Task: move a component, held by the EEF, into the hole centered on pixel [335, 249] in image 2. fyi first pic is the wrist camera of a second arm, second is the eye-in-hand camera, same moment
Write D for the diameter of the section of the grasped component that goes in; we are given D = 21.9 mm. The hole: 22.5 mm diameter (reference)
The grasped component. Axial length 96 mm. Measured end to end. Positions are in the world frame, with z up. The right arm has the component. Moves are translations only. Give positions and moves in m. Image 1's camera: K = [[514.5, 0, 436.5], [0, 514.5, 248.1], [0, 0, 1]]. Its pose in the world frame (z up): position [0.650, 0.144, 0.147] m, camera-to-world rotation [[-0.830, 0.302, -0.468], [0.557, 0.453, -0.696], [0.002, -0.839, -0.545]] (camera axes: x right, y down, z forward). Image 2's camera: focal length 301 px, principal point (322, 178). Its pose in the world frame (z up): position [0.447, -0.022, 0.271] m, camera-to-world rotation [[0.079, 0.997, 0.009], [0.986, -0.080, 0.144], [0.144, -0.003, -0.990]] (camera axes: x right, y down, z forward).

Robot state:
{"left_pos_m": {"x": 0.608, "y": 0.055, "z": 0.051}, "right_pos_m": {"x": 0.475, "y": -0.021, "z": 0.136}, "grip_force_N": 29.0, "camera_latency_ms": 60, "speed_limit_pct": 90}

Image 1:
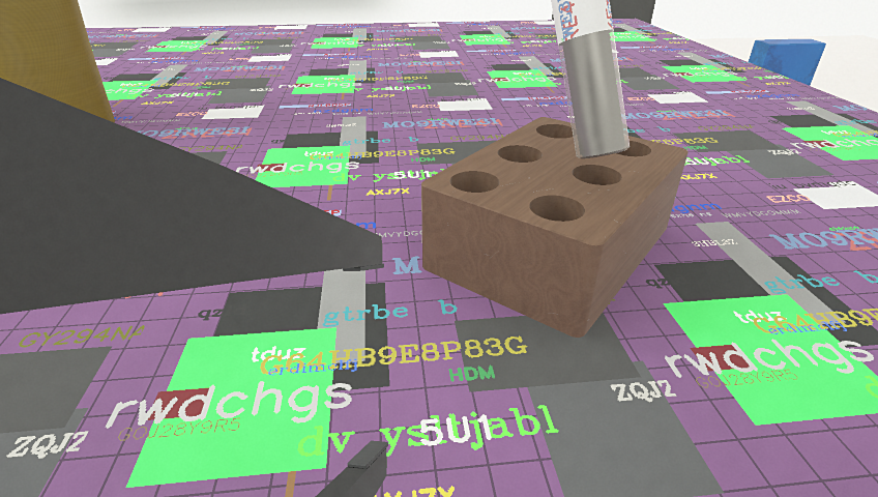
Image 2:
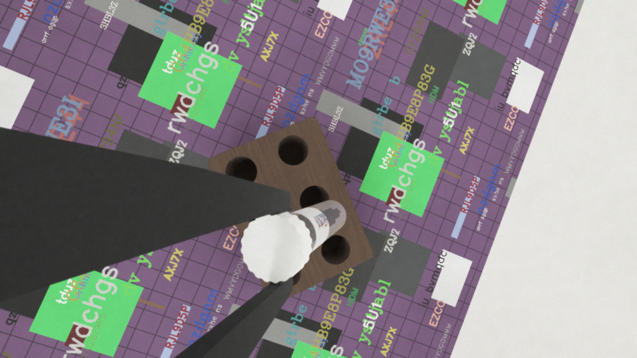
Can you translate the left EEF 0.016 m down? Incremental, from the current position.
{"x": 0.000, "y": 0.000, "z": -0.016}
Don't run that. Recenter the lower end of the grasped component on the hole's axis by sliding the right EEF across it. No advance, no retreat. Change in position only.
{"x": 0.028, "y": 0.004, "z": 0.000}
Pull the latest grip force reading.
29.0 N
